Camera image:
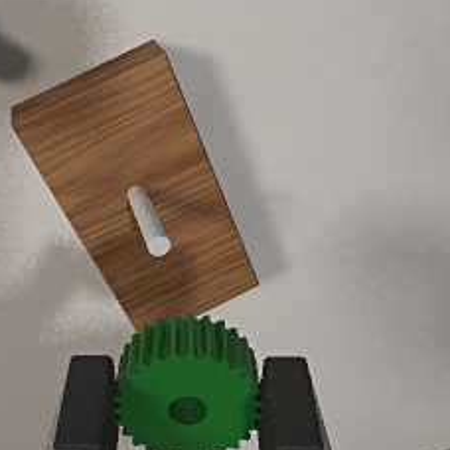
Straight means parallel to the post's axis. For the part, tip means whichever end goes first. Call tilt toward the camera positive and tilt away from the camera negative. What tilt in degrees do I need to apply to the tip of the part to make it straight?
+6°
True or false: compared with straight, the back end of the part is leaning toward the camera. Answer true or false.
true
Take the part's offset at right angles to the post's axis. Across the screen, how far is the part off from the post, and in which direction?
4.9 mm to the left
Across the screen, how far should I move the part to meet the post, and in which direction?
4.9 mm to the right
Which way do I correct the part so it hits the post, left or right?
right
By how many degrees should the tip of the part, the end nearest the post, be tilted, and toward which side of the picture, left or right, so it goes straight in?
14° to the left
